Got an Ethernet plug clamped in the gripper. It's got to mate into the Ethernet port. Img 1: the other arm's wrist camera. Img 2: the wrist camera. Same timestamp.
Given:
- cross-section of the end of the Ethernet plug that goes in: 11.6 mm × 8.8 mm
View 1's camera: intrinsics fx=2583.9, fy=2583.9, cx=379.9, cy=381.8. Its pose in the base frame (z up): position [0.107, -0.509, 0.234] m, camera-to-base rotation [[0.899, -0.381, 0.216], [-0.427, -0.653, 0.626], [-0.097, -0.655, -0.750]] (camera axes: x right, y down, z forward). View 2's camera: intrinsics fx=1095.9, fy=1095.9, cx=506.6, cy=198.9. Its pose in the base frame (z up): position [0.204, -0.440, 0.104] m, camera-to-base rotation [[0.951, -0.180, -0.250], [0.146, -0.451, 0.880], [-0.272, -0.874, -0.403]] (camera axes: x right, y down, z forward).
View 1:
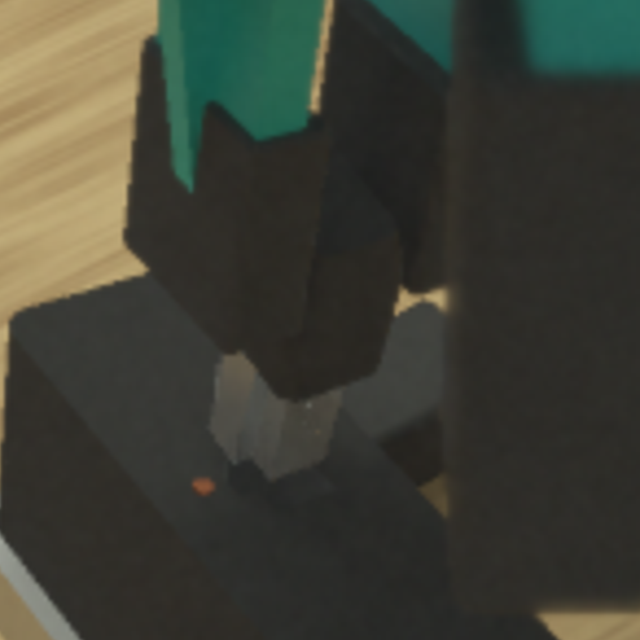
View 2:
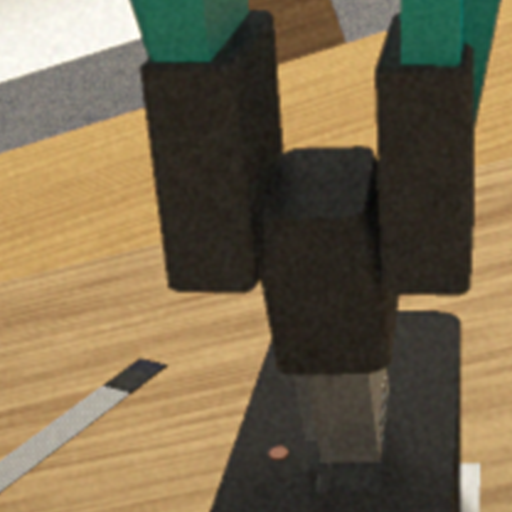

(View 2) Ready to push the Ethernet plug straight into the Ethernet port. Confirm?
No. Tilt the Ethernet plug's tail end 3.7 degrees right and 8.1 degrees farther from the camera, pivoting on its tip. Move the Ethernet plug 2.2 mm closer to the camera. Then guide it straight in.
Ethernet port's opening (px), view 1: (274, 463)
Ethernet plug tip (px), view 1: (266, 431)
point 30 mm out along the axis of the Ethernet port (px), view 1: (311, 228)
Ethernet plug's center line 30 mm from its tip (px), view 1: (316, 226)
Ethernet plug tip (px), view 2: (356, 425)
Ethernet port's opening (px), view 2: (353, 455)
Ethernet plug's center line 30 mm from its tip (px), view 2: (325, 211)
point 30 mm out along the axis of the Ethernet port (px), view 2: (341, 221)
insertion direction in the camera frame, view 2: [-0.02, 0.91, 0.42]
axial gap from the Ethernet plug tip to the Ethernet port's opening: 2.6 mm
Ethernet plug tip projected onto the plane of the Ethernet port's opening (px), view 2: (357, 443)
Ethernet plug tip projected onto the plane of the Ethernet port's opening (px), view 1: (263, 450)

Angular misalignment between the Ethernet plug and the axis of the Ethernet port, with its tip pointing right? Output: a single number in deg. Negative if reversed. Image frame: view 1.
-3.4
